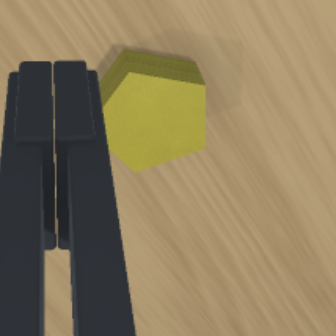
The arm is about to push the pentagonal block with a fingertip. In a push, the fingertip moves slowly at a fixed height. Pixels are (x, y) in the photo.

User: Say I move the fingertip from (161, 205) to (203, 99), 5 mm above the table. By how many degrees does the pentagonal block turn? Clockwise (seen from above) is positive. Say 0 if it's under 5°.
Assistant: -44
